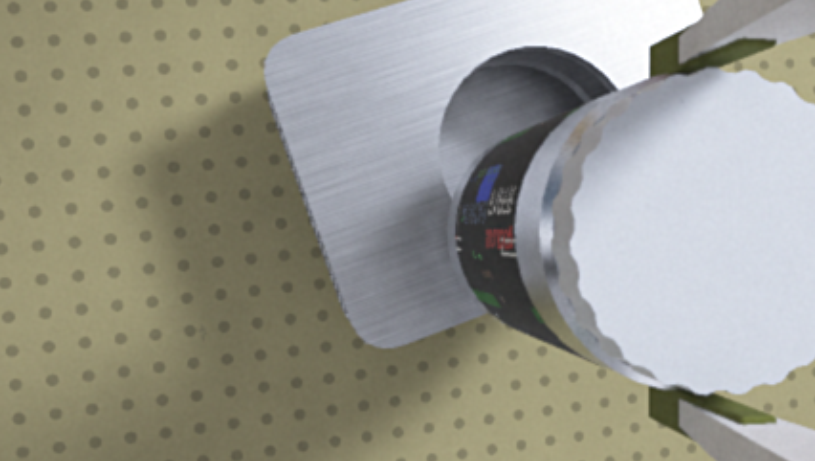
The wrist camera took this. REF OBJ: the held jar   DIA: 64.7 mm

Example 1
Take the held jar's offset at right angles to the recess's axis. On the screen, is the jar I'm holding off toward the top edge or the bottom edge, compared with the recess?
bottom
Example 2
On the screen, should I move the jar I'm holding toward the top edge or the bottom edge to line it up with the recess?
top
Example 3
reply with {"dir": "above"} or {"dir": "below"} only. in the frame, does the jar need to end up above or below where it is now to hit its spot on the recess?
{"dir": "above"}
